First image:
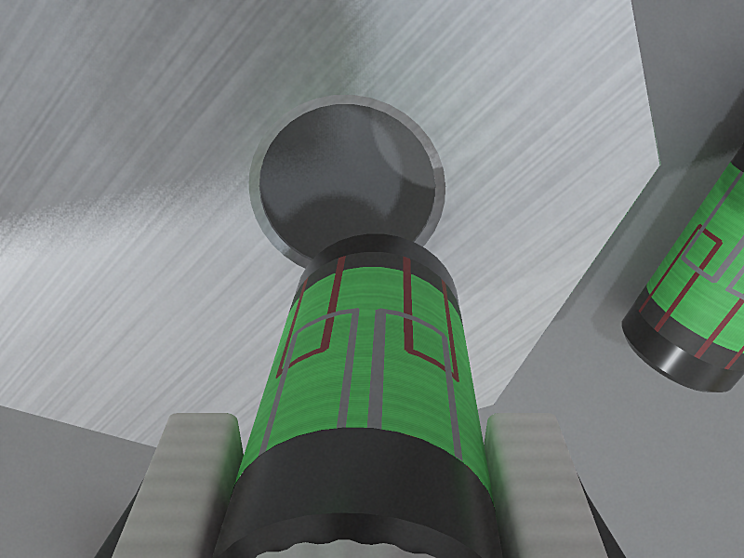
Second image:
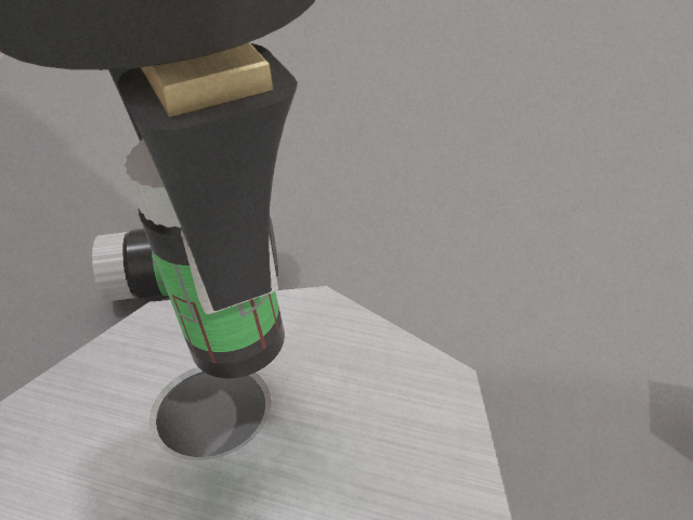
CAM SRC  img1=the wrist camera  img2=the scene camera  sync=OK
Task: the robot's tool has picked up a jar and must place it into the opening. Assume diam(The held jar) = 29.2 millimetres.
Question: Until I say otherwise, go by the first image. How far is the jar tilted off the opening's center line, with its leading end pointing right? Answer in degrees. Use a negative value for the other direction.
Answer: 2
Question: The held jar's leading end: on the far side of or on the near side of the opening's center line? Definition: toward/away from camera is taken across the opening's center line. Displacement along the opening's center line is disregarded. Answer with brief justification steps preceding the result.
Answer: The first image: leading end at (376, 302), opening at (347, 194)
The second image: leading end at (239, 344), opening at (210, 408)
Let g be the gap along the axis, d the offset away from the first image's camera, and s the offset to the right in the first image
s ≈ 6.6 mm
In the first image it looks 18.6 mm out along the axis: 0.39 g + 0.92 d - 0.07 s = 18.6
In the second image it looks 15.7 mm out along the axis: 0.66 g + 0.01 d + 0.75 s = 15.7
Solving: g = 16.1 mm, d = 13.9 mm
Final answer: Far side
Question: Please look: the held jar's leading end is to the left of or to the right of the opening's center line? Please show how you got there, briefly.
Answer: Leading end at (376, 302), opening at (347, 194)
Gap along the axis ≈ 16.2 mm
Pushed straight in, it lands at (376, 258)
Its miss has a component of 32.9 px right
Scale that way ≈ 5.0 px/mm
Offset = 32.9 / 5.0 = 6.6 mm
Final answer: Right
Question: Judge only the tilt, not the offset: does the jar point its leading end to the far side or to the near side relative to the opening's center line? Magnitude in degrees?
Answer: Far side, 2°
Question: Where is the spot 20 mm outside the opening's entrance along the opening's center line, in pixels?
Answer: (341, 242)
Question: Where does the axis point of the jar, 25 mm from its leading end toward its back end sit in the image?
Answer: (370, 391)
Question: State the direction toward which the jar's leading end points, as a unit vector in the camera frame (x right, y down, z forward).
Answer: [0.04, -0.48, 0.87]
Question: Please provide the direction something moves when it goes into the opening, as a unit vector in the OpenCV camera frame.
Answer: [0.01, -0.52, 0.85]
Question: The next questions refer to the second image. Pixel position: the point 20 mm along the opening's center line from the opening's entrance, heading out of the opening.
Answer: (197, 365)
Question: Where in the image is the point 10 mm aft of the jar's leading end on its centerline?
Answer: (232, 322)
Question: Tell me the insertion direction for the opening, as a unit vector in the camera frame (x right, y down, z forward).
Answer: [0.07, 0.77, 0.63]
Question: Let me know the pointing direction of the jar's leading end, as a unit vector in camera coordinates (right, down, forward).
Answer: [0.10, 0.74, 0.67]
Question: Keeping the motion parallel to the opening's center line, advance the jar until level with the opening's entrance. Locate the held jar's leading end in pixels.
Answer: (247, 379)
